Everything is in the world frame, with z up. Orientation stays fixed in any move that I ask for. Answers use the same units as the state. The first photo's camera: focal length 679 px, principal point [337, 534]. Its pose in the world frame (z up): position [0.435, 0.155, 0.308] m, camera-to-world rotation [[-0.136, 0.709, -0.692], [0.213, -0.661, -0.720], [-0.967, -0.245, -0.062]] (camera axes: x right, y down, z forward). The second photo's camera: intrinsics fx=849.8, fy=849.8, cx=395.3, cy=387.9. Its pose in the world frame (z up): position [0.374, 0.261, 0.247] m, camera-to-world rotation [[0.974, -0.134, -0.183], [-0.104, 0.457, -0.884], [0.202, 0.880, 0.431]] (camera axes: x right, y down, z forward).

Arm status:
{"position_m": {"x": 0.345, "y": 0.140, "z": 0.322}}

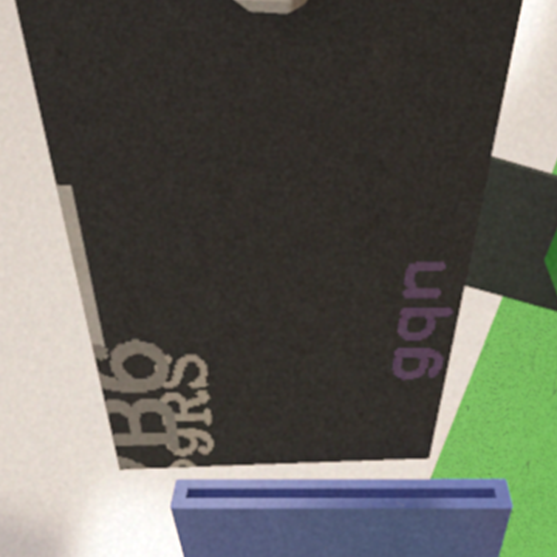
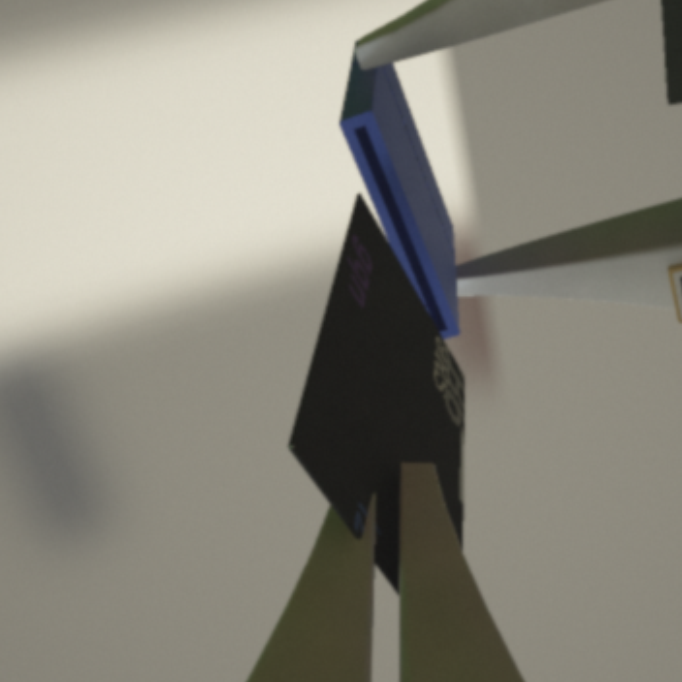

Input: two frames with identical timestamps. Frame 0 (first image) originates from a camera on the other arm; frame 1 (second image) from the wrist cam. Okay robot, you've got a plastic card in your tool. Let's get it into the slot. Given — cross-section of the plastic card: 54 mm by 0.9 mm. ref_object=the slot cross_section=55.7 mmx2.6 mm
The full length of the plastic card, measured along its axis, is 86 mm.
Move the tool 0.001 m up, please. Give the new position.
{"x": 0.345, "y": 0.140, "z": 0.323}
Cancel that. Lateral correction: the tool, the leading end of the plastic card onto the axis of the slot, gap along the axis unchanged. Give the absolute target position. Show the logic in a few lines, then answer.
Now at {"x": 0.345, "y": 0.140, "z": 0.322}
Move by {"x": 0.000, "y": 0.002, "z": -0.011}
x: 0.345 + 0.000 = 0.345
y: 0.140 + 0.002 = 0.142
z: 0.322 - 0.011 = 0.311
Final answer: {"x": 0.345, "y": 0.142, "z": 0.311}
